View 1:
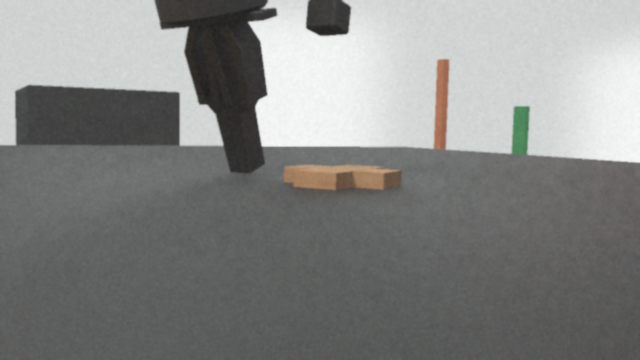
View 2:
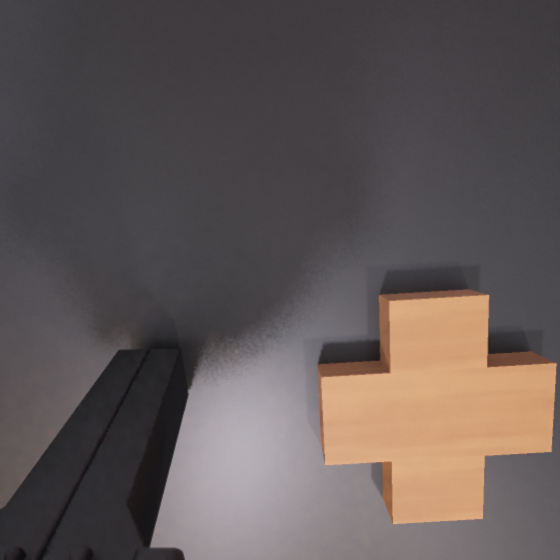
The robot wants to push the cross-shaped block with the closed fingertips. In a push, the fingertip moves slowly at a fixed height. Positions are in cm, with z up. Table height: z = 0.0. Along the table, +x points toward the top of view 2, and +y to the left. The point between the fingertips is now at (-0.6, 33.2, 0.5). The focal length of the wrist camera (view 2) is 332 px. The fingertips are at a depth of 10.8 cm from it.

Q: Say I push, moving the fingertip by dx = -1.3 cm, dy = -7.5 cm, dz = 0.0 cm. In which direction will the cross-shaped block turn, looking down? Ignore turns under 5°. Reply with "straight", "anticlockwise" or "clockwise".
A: straight

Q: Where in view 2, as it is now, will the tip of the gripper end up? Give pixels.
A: (384, 409)

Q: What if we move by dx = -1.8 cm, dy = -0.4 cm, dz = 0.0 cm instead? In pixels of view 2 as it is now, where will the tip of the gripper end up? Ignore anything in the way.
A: (169, 424)

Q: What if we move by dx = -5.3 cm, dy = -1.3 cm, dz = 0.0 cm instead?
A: (200, 519)
